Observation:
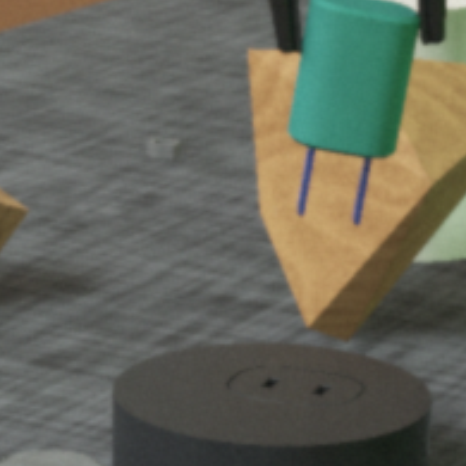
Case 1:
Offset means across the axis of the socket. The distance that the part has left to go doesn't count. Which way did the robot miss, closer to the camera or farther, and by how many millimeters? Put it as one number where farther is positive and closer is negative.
-14 mm
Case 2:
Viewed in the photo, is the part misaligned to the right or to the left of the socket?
Right
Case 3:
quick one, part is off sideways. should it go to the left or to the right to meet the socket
to the left
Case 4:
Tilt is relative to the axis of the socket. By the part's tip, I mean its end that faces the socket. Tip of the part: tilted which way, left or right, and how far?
8° to the left
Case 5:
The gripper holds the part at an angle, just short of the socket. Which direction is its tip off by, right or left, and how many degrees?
Left, 8 degrees
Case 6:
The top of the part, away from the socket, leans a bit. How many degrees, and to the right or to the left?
8° to the right
